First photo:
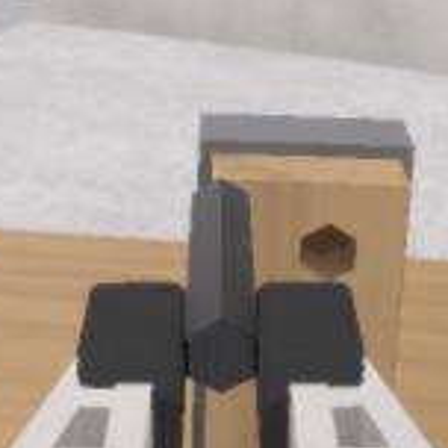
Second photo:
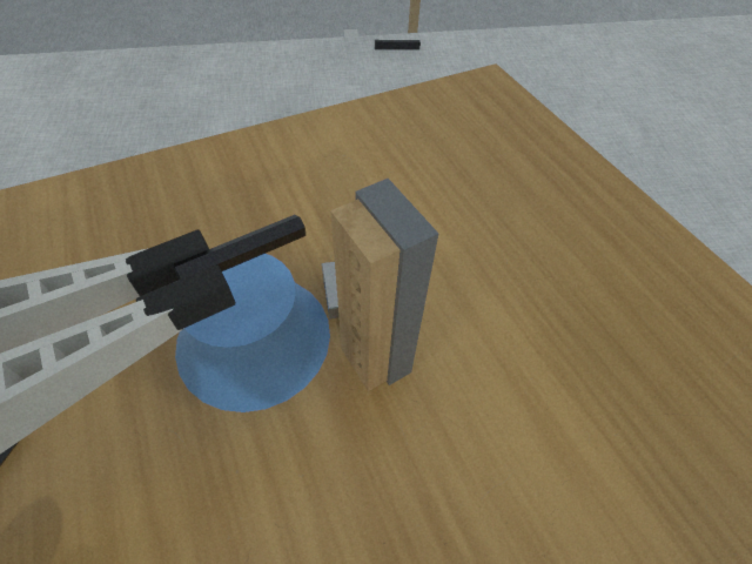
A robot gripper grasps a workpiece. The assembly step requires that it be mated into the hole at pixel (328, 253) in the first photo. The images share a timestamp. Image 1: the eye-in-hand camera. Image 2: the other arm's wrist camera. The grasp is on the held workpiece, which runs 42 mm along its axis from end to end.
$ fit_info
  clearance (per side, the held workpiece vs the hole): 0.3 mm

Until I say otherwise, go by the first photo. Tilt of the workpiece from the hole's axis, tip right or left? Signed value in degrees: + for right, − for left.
0
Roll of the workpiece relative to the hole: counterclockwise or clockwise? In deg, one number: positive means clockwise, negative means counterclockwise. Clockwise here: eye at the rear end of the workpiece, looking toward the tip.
-2
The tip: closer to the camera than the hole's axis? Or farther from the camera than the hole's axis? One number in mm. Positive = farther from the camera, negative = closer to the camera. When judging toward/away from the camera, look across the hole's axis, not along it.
-13
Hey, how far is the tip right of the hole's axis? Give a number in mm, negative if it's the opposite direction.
-13
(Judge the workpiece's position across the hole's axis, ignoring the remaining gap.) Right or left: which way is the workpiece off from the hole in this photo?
It's off to the left.
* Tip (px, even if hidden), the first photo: (220, 207)
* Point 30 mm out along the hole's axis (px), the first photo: (347, 352)
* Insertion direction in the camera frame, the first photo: [-0.01, -0.42, 0.91]
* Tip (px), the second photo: (301, 224)
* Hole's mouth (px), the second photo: (354, 261)
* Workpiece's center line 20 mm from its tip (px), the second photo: (244, 248)
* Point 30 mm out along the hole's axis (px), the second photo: (273, 298)
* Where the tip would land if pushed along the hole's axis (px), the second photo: (331, 212)
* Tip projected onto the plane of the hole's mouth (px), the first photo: (220, 177)
